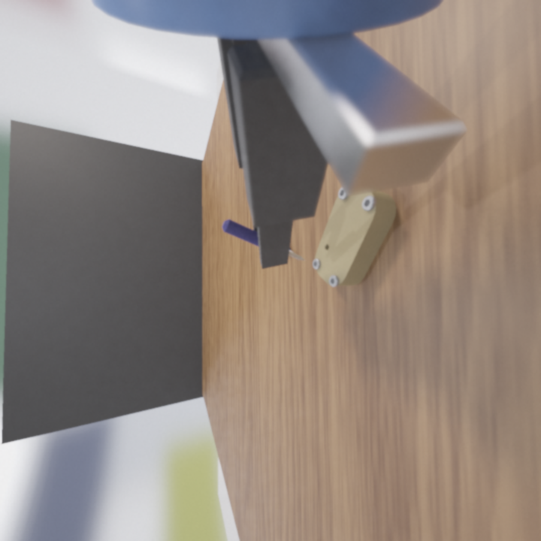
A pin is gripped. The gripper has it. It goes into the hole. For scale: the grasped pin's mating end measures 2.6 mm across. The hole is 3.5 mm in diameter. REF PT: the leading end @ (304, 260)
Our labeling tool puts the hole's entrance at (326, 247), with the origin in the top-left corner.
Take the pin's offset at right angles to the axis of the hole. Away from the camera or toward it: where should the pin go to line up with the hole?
Toward it
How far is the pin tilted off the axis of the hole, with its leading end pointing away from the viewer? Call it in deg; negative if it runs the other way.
-2
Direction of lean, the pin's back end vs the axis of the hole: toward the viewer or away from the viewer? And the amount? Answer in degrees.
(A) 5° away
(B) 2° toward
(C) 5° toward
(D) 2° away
D
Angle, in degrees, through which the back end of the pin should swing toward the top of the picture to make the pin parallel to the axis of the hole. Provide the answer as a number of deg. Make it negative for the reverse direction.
-19
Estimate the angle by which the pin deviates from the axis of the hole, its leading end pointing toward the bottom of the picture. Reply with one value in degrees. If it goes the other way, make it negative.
19
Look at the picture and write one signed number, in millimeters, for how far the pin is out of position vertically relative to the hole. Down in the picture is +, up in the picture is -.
+8.4 mm
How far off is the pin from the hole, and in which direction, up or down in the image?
8.4 mm down
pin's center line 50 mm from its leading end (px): (227, 226)
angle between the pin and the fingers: 60°
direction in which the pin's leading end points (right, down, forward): [0.86, 0.33, 0.39]
